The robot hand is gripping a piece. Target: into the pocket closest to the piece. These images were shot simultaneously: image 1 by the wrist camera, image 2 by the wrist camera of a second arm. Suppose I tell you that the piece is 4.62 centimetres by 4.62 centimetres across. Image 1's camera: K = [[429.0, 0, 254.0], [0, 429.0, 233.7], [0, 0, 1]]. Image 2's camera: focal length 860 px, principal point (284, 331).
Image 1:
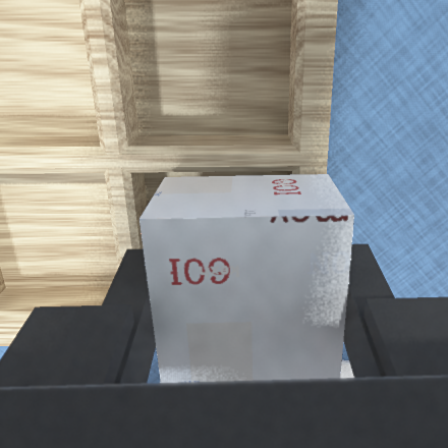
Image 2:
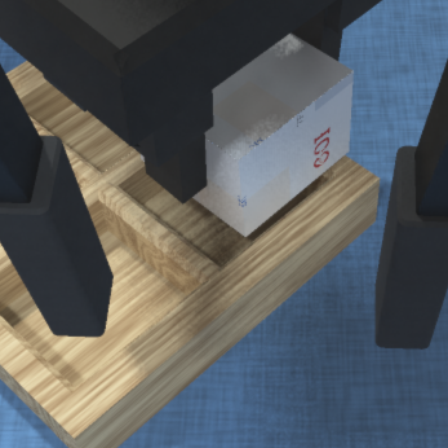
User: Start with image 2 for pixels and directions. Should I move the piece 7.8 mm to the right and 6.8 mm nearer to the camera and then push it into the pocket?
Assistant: No. That move goes the wrong way. Shift the piece 7.8 mm to the left and 6.8 mm nearer to the camera. Then guide it straight in.
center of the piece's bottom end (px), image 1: (248, 249)
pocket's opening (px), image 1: (214, 247)
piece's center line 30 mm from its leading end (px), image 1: (249, 303)
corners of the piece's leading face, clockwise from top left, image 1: (164, 177), (328, 174), (320, 311), (178, 314)
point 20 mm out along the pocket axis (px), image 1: (209, 279)
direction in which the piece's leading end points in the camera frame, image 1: [-0.02, -0.40, 0.92]
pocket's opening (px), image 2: (222, 178)
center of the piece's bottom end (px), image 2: (245, 155)
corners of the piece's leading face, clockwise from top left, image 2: (141, 159), (244, 83), (348, 151), (245, 237)
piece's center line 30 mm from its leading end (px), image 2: (238, 80)
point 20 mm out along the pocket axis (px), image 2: (216, 131)
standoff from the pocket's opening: 1.9 mm
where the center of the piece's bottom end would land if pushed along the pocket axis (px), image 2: (245, 159)
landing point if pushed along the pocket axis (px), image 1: (248, 246)
